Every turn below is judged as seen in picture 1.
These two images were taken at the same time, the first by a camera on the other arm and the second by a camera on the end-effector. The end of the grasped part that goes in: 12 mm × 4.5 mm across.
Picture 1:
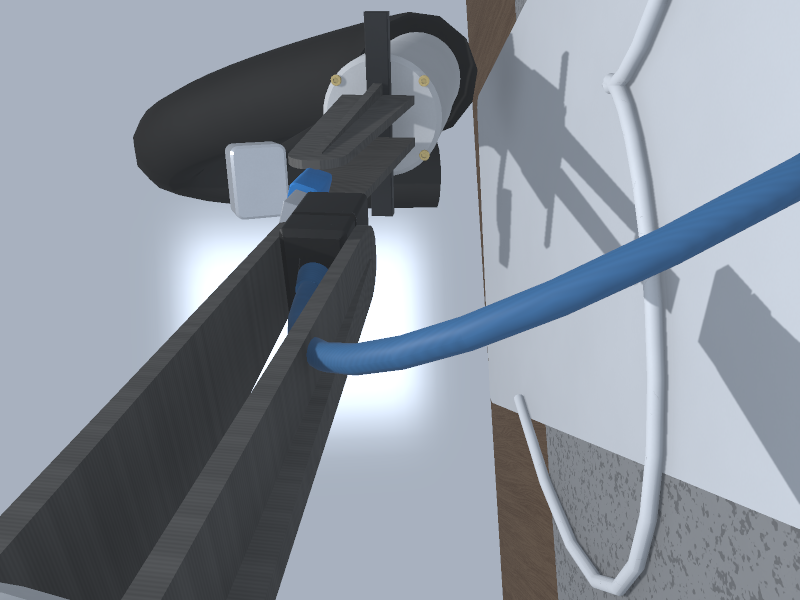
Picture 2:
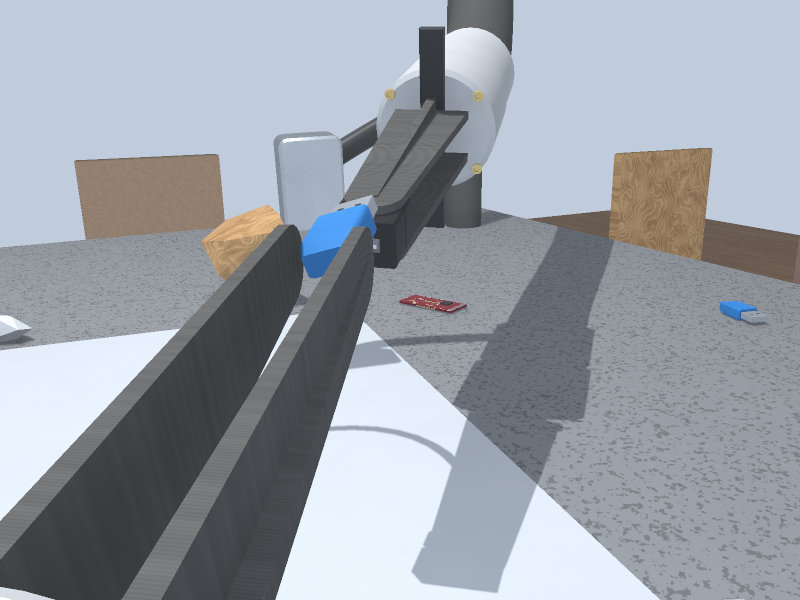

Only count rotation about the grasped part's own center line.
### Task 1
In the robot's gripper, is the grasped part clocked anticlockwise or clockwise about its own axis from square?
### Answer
clockwise

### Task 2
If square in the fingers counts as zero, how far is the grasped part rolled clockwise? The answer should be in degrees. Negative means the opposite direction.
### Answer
+17
